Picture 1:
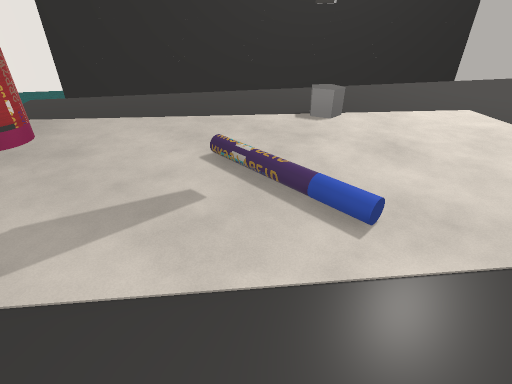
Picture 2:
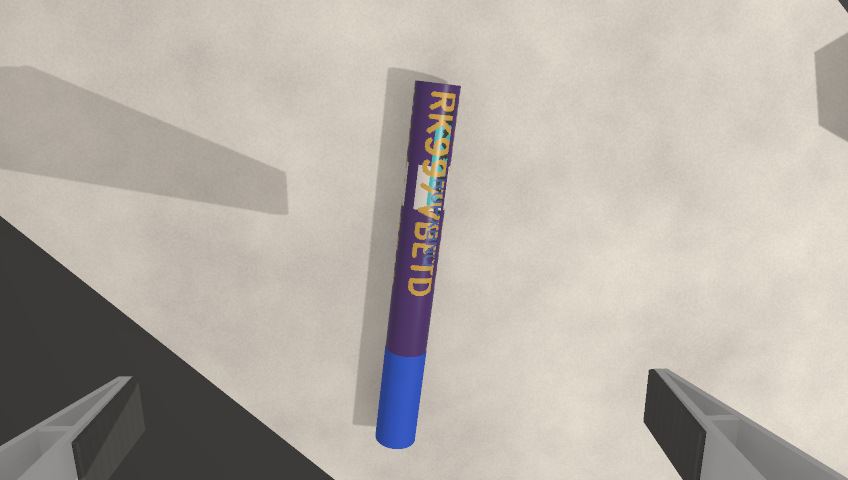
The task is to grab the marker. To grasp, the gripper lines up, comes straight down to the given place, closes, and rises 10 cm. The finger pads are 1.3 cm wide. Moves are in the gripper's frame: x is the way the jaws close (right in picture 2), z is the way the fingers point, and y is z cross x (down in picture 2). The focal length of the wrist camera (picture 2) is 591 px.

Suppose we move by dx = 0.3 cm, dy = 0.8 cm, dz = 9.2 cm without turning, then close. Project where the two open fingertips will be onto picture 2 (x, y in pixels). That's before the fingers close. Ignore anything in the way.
(264, 289) and (556, 285)

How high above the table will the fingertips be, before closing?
1.4 cm

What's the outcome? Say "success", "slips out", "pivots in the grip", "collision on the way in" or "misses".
slips out

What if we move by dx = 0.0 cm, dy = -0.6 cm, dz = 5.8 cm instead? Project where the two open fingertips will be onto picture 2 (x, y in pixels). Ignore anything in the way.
(223, 284) and (574, 280)

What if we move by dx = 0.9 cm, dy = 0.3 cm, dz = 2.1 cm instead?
(217, 369) and (647, 363)

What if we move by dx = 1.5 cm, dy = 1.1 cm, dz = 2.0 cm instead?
(243, 398) and (671, 391)

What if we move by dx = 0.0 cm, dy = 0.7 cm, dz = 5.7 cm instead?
(226, 326) and (572, 321)
